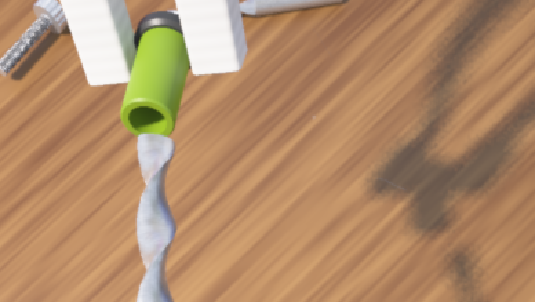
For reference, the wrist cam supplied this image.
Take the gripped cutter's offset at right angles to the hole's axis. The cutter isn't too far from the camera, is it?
No, it isn't.

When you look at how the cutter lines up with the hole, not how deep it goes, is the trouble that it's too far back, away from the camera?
No

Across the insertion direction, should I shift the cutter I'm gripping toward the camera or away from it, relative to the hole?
I should shift it away from the camera.

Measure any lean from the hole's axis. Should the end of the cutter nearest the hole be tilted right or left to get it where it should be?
right

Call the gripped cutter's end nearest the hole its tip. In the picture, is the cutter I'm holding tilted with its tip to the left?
Yes

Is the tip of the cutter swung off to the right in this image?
No.

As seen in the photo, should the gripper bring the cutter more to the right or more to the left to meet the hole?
It should bring it more to the left.

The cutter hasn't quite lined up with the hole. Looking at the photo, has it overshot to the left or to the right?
It has overshot to the right.

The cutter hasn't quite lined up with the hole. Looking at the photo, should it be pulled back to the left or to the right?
It should be pulled back to the left.
